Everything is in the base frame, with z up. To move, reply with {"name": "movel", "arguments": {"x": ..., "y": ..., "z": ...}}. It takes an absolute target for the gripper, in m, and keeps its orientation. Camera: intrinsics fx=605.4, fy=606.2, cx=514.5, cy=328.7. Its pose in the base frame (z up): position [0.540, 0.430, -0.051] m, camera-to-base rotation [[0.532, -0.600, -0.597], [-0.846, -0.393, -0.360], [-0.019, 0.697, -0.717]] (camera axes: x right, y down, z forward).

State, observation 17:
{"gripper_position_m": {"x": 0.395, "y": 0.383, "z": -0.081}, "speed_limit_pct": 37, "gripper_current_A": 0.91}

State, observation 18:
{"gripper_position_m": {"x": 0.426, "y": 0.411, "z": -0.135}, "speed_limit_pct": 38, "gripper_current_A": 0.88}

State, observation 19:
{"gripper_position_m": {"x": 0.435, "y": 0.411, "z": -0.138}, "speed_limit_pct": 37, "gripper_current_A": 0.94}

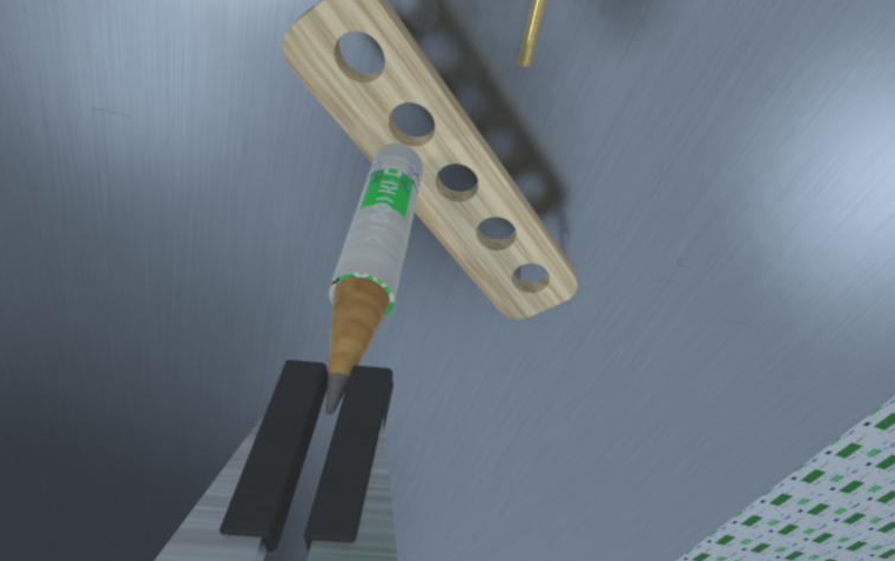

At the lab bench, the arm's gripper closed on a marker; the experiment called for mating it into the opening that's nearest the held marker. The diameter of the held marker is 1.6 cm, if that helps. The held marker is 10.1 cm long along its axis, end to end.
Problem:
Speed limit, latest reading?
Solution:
37%
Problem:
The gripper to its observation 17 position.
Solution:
{"name": "movel", "arguments": {"x": 0.395, "y": 0.383, "z": -0.081}}
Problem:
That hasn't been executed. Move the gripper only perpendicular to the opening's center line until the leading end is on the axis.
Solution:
{"name": "movel", "arguments": {"x": 0.435, "y": 0.411, "z": -0.138}}
